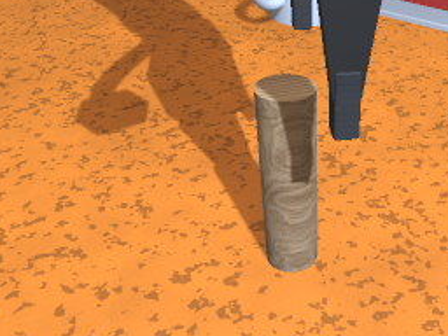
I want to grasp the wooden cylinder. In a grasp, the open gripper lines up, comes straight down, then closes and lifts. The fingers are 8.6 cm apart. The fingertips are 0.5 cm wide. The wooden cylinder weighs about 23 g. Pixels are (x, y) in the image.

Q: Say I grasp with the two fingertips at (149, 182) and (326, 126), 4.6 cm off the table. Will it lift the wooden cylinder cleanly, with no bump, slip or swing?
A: No.
